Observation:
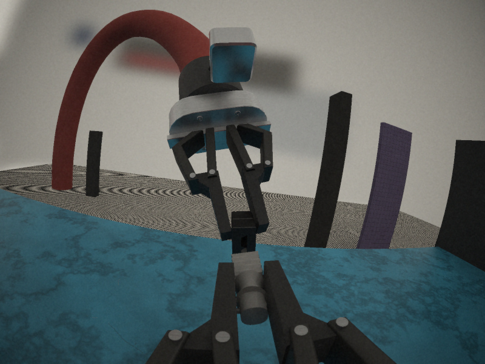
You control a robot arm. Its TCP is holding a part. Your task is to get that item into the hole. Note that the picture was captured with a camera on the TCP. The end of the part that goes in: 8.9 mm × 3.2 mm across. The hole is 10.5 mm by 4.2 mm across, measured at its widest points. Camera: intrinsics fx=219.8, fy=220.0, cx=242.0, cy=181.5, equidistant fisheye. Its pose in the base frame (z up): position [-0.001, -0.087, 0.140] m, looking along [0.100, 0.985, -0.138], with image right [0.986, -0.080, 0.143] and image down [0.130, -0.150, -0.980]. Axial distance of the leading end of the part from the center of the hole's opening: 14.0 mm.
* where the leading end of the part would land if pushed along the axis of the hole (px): (242, 240)
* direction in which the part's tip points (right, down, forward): [-0.08, -0.31, 0.95]
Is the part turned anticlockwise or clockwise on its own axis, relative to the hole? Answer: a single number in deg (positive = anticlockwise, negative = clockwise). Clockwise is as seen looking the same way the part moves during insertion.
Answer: 6
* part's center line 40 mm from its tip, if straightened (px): (250, 297)
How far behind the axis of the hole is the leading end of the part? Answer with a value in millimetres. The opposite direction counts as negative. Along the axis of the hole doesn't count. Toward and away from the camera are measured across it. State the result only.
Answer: -1.1
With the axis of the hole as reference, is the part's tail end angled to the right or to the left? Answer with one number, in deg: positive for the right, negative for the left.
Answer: 1
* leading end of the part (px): (244, 252)
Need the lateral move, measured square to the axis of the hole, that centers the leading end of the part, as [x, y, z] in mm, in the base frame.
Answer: [1.1, 0.1, -0.8]
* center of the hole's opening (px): (244, 242)
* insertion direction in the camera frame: [-0.06, -0.25, 0.97]
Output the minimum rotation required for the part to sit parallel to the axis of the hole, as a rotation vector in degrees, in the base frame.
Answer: [-3, 0, -2]
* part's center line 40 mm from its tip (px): (251, 300)
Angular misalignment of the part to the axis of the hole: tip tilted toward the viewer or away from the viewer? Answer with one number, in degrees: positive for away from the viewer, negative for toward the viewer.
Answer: -4
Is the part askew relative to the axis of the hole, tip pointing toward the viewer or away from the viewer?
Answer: toward
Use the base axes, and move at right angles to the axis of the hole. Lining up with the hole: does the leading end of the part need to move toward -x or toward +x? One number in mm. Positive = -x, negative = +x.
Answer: -1.1
